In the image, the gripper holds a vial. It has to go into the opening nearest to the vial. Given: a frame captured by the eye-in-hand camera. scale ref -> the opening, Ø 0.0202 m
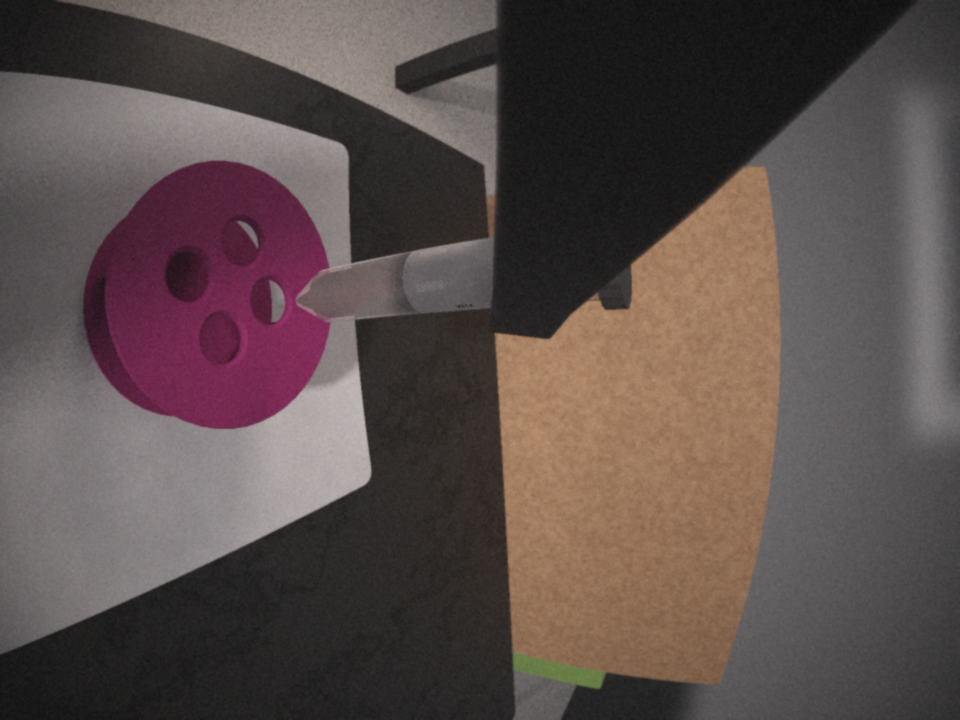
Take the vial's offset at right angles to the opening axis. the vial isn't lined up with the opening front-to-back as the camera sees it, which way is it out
forward, toward the camera
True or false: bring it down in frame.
False
